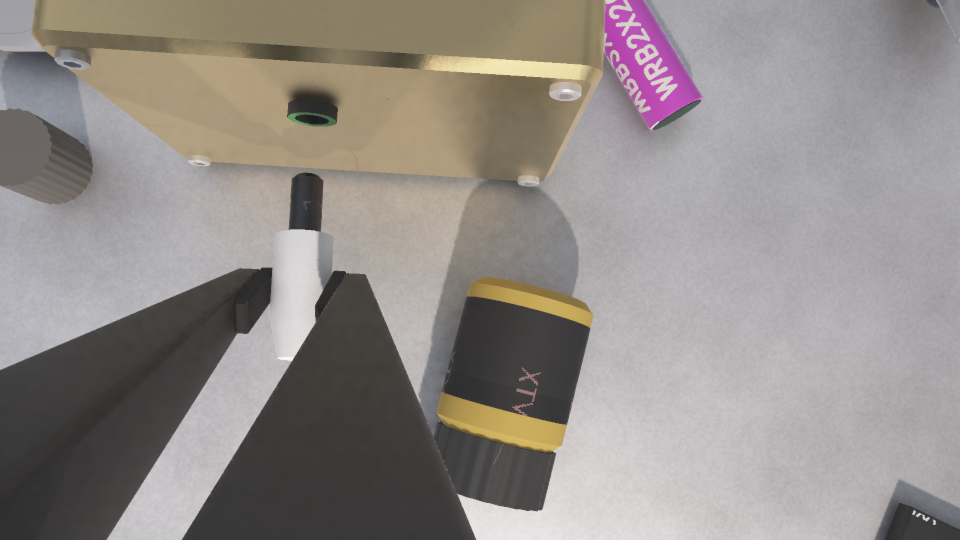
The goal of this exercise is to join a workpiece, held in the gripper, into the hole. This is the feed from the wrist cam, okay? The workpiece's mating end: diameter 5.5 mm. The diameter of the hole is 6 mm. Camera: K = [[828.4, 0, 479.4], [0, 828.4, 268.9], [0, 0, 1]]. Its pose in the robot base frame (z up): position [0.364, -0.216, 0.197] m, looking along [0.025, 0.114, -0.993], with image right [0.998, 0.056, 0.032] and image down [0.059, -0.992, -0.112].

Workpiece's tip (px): (307, 176)
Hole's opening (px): (312, 119)
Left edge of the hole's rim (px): (294, 117)
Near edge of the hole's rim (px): (312, 114)
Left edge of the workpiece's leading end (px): (296, 175)
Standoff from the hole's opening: 10 mm
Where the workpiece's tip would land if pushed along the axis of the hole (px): (312, 118)
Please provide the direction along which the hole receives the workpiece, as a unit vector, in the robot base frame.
[0.00, 1.00, 0.00]
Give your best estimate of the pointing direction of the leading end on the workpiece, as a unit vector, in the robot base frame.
[-0.04, 0.99, -0.10]
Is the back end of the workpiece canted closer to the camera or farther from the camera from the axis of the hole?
Closer
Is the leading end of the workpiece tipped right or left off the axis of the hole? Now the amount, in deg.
Left, 1°
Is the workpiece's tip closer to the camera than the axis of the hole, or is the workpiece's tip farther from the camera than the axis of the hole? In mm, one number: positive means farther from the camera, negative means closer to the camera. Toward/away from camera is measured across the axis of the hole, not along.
-1
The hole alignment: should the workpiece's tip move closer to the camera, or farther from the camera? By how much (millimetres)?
Farther, 1 mm
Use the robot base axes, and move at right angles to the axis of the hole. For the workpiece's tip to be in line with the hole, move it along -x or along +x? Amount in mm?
0 mm
